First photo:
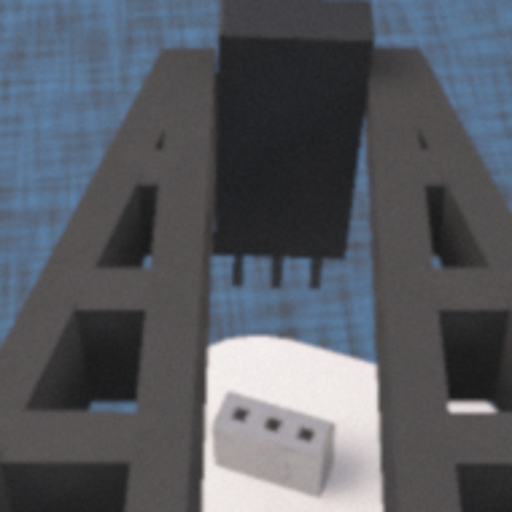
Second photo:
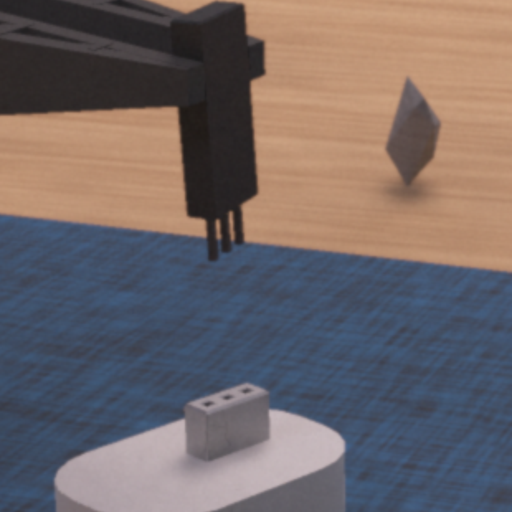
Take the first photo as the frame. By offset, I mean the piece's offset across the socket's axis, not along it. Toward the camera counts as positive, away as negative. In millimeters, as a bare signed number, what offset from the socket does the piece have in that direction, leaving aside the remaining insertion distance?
-0.9

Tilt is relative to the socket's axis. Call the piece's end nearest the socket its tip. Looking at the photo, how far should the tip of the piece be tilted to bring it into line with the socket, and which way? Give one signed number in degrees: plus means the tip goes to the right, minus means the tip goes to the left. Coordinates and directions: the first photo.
3°

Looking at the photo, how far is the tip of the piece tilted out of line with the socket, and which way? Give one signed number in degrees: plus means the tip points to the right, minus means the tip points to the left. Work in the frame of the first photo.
-3°

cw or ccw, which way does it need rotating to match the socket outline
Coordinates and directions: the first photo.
cw
